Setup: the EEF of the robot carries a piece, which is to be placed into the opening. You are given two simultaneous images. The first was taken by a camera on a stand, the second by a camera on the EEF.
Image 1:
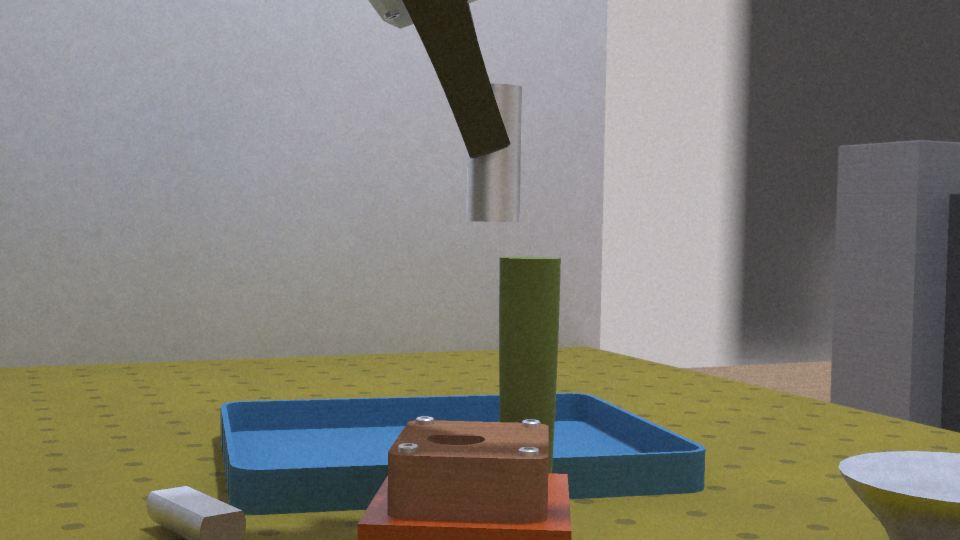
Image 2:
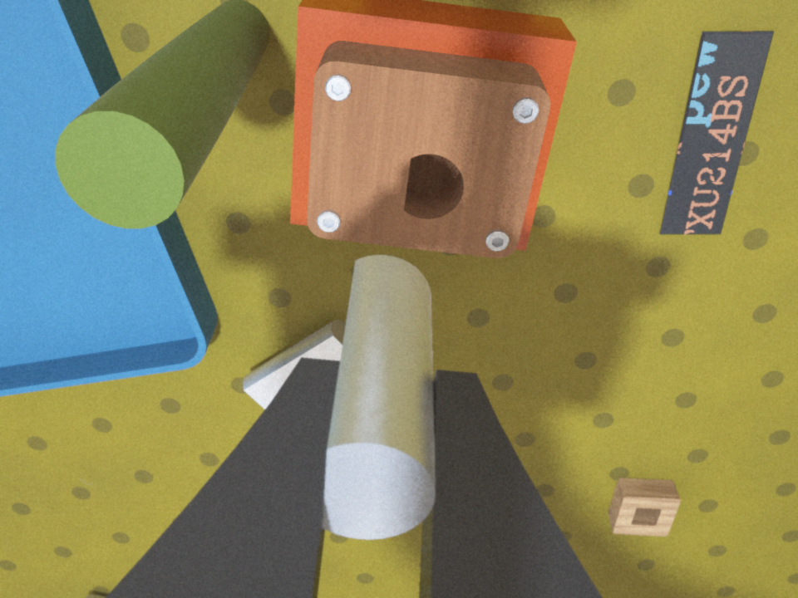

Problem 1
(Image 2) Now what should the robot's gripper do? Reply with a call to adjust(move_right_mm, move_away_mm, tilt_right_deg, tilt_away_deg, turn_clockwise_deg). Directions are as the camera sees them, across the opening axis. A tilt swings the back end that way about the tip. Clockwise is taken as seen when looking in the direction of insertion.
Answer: adjust(8.4, 10.2, 0, 0, 1)
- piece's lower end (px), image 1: (493, 221)
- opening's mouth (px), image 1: (456, 438)
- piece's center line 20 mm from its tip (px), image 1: (494, 154)
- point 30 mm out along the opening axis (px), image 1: (457, 337)
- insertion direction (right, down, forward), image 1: [-0.02, 1.00, 0.05]
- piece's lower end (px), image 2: (381, 298)
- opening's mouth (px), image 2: (428, 187)
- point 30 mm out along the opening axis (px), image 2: (429, 249)
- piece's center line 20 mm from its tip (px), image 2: (374, 379)
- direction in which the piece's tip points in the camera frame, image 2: [0.03, -0.55, 0.83]
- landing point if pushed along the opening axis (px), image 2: (394, 146)
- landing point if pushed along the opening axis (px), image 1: (489, 433)
